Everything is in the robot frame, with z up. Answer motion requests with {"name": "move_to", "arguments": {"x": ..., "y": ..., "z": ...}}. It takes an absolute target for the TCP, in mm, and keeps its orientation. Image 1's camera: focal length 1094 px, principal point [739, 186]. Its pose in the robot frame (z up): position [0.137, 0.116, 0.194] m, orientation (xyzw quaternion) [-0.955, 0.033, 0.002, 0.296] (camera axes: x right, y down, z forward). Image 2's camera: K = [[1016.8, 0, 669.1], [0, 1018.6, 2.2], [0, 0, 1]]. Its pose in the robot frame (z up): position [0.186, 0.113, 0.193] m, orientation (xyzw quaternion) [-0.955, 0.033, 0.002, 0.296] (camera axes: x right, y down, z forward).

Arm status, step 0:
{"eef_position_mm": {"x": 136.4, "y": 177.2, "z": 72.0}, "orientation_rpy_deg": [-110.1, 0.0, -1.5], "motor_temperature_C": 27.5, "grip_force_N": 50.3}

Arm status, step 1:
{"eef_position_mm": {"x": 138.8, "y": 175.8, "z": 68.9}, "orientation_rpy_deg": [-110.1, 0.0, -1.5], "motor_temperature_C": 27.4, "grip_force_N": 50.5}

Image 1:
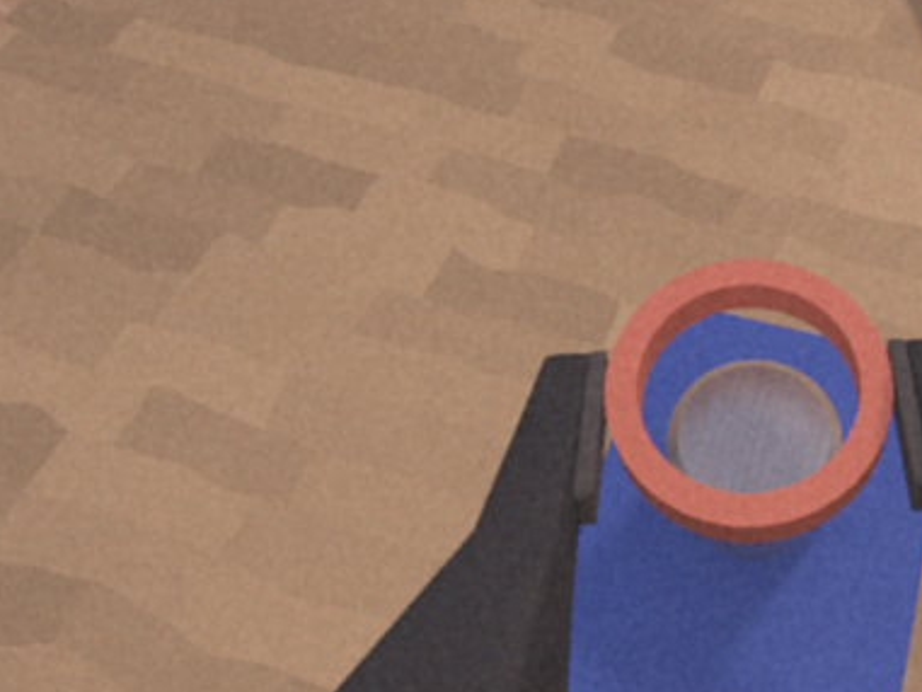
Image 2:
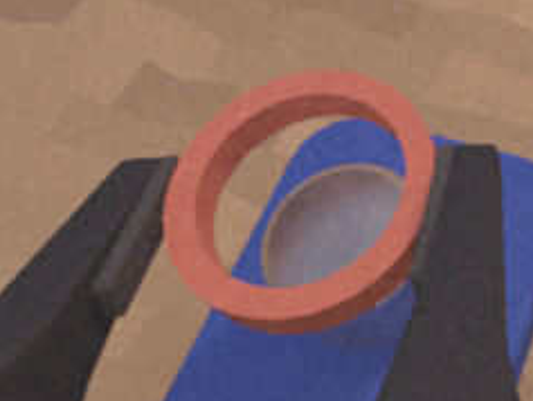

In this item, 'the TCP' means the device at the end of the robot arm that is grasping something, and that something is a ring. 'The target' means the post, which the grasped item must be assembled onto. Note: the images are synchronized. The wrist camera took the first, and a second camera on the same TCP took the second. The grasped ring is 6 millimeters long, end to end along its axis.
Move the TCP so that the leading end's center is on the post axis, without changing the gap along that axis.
{"name": "move_to", "arguments": {"x": 139.2, "y": 175.6, "z": 68.9}}
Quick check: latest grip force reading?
50.5 N
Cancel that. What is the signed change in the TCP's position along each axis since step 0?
{"x": 2.4, "y": -1.4, "z": -3.1}
